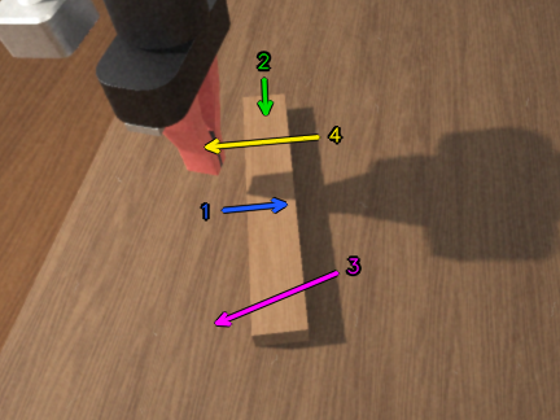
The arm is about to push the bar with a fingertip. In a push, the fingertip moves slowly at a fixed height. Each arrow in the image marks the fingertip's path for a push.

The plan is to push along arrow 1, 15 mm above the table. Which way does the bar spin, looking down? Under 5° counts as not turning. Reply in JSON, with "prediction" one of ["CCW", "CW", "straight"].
{"prediction": "CCW"}
